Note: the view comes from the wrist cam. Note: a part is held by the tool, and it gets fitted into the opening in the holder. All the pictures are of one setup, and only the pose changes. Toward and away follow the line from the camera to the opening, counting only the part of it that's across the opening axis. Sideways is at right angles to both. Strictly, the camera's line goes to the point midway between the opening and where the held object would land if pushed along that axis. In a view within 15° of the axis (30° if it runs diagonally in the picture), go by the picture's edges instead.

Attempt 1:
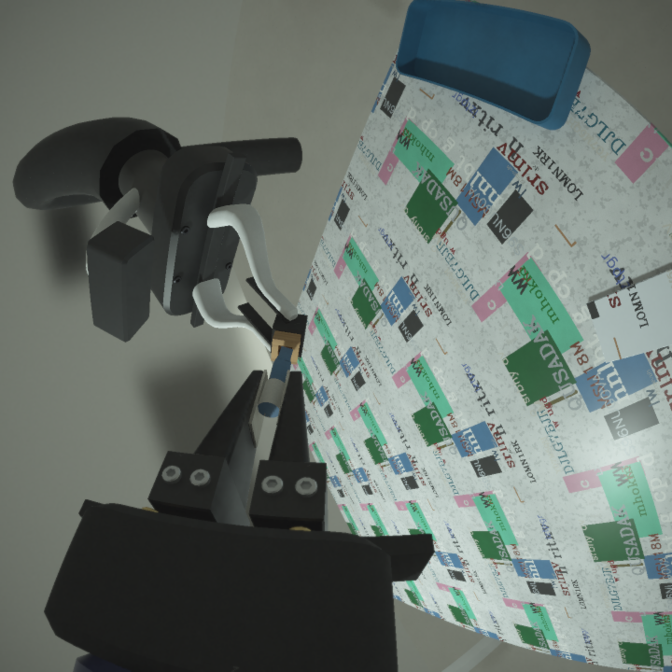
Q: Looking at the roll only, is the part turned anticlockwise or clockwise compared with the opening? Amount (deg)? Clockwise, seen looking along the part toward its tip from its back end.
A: 9 deg clockwise

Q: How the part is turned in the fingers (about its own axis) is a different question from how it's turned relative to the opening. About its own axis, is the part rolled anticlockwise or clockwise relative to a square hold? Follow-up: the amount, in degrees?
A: 18 deg clockwise

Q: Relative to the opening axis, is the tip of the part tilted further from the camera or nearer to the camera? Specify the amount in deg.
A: 0 deg

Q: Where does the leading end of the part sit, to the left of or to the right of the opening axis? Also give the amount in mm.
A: 0.6 mm right

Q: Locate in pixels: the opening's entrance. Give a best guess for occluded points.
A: (284, 352)

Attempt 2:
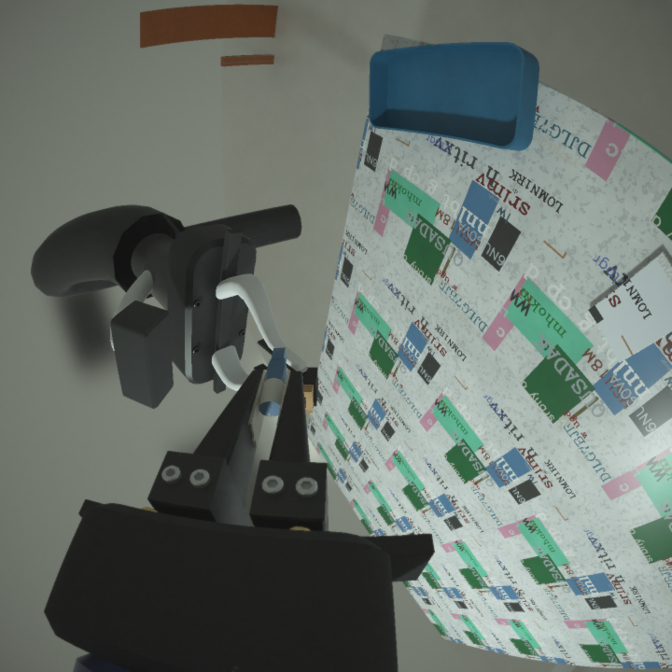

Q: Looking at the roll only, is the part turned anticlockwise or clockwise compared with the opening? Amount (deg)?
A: 5 deg anticlockwise

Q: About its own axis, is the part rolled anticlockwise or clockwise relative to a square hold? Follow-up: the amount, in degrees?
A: 4 deg anticlockwise

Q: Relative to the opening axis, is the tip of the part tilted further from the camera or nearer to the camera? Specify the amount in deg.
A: 7 deg nearer

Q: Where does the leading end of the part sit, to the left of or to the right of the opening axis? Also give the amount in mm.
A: 14.7 mm left

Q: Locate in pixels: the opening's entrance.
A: (299, 402)

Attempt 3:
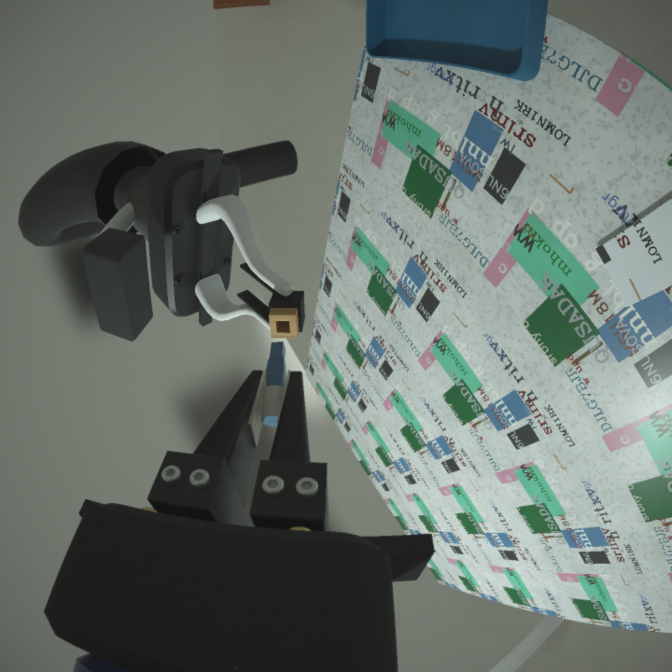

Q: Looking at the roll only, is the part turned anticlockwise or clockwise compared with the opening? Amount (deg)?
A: 6 deg anticlockwise

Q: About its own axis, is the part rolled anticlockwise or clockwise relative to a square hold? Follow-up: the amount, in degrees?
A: 5 deg anticlockwise

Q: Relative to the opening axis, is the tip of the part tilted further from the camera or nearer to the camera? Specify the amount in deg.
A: 13 deg nearer

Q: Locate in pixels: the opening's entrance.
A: (283, 326)

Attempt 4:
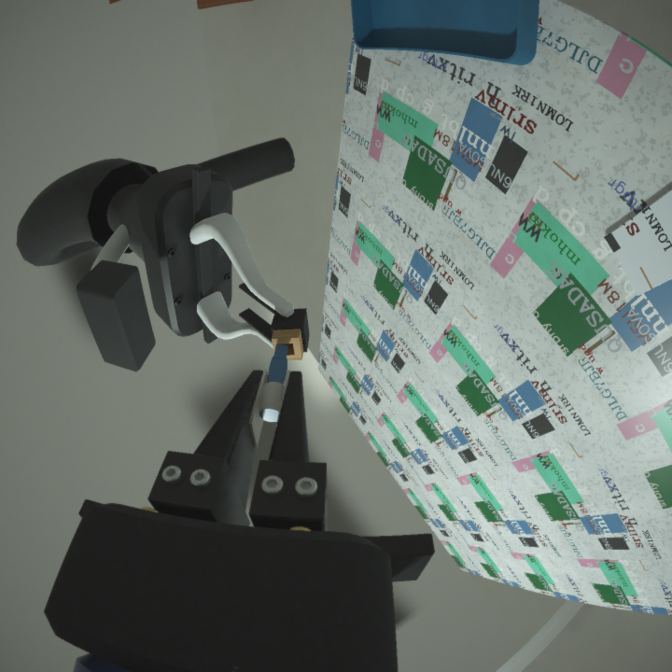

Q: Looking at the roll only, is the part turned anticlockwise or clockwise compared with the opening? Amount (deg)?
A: 17 deg clockwise

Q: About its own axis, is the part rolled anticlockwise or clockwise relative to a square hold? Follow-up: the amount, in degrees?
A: 13 deg clockwise

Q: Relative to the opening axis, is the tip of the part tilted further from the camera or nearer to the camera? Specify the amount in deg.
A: 4 deg nearer

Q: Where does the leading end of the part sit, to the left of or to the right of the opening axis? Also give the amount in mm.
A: 2.4 mm left

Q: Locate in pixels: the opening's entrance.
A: (287, 349)

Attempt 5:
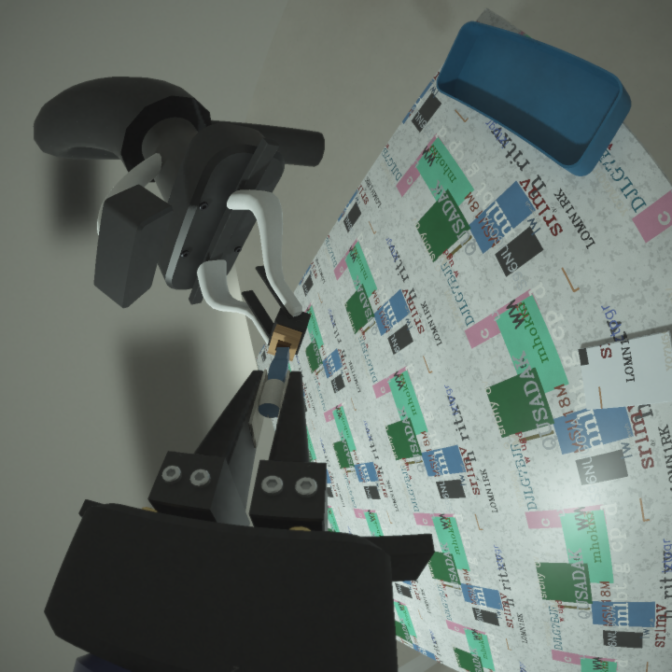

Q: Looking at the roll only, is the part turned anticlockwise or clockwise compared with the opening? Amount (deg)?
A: 19 deg anticlockwise

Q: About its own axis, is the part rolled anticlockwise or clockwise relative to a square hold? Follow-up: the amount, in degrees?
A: 0 deg

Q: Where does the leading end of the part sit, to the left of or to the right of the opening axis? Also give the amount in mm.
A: 0.9 mm right

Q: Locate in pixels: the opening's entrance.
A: (283, 347)
